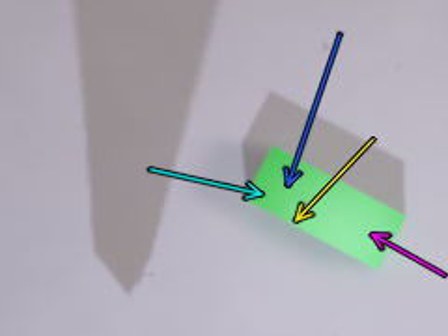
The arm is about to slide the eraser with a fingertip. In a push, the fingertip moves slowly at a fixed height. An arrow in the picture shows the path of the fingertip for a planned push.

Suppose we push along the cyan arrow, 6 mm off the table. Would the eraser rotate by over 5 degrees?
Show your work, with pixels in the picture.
The push goes from (149, 169) to (261, 193).
In the picture, it goes mostly right.
The center of mass is at (325, 208).
The push's line passes through the center of mass.
Pushing right, through the center of mass, slides it with almost no turn.
Answer: No.
